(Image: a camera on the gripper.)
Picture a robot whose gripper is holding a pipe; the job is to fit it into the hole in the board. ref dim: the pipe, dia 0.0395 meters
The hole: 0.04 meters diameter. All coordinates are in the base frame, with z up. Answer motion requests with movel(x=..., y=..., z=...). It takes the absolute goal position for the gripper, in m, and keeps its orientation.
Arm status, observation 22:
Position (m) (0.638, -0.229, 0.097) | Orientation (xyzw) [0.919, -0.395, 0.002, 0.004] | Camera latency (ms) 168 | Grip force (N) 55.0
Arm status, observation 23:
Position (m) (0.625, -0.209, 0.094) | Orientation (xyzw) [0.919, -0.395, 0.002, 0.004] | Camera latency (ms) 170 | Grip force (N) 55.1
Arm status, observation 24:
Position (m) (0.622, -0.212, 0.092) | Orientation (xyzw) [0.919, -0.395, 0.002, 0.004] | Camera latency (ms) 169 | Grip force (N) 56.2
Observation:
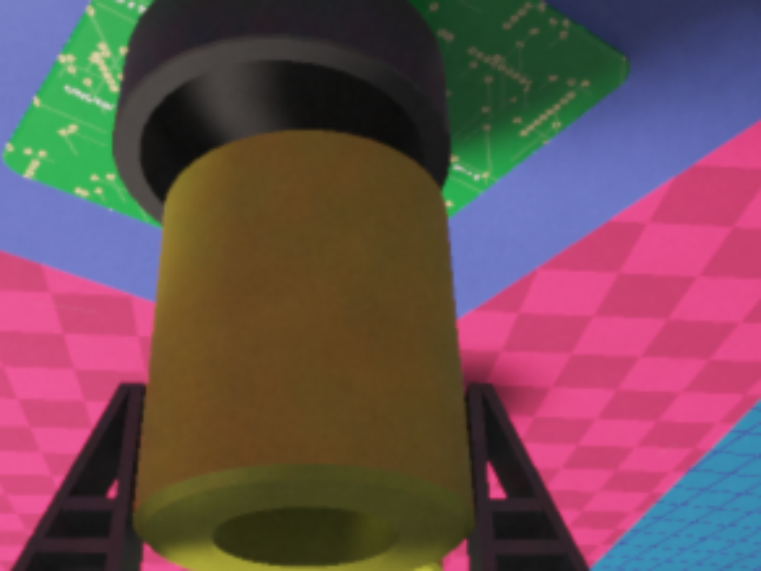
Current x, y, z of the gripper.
(0.622, -0.212, 0.092)
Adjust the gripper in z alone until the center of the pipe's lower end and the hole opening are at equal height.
movel(x=0.622, y=-0.212, z=0.084)
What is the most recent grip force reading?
56.2 N
